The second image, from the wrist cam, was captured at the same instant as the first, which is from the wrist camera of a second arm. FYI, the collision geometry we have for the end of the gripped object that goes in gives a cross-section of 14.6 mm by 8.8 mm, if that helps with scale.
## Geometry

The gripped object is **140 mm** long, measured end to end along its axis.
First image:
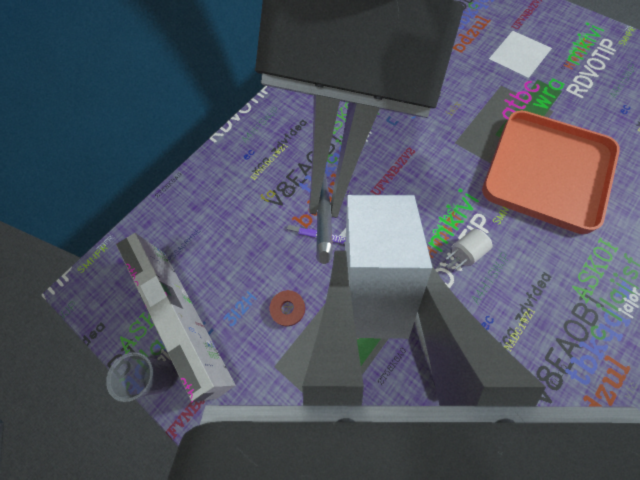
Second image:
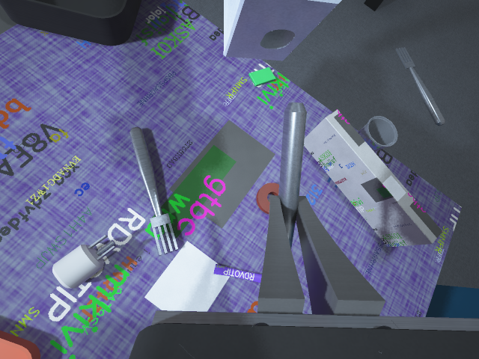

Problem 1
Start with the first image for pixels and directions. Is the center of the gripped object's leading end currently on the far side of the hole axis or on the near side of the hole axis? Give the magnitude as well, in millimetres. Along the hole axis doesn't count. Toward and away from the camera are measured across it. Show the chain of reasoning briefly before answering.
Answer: The first image: leading end at [324, 257], hole at [366, 239]
The second image: leading end at [295, 102], hole at [276, 40]
Let g be the gap along the axis, d the offset away from the first image's camera, and s the offset to the right in the first image
s ≈ -20.8 mm
In the first image it looks -7.7 mm out along the axis: 0.72 g - 0.69 d - 0.06 s = -7.7
In the second image it looks 26.7 mm out along the axis: 0.93 g + 0.35 d - 0.13 s = 26.7
Solving: g = 15.0 mm, d = 28.6 mm
=> far side, 28.6 mm
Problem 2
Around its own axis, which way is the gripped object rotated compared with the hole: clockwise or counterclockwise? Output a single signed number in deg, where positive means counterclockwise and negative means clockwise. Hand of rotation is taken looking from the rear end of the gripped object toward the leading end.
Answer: +2
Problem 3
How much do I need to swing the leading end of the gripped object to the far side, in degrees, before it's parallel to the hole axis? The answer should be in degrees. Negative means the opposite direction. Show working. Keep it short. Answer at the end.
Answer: Leading end at [324, 257]
50 mm back along its center line: [324, 211]
If it were straight, that would be at [325, 197]
The difference has a component of 12.0 px to the far side
At about 1.19 px/mm, that's 12.0 / 1.19 = 10.1 mm
Its rear end leans asin(10.1 / 50) = 12° that way, so its leading end points to the near side
=> +12
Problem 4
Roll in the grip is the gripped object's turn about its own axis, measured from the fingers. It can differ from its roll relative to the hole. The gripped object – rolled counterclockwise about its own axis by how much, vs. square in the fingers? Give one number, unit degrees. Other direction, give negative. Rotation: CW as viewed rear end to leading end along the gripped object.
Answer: -9
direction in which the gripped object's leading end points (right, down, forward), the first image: [0.00, 0.56, -0.83]
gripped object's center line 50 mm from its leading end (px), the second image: [288, 200]
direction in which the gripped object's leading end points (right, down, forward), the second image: [0.02, -0.95, -0.30]
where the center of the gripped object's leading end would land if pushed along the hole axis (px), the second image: [296, 70]
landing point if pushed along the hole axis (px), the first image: [323, 279]
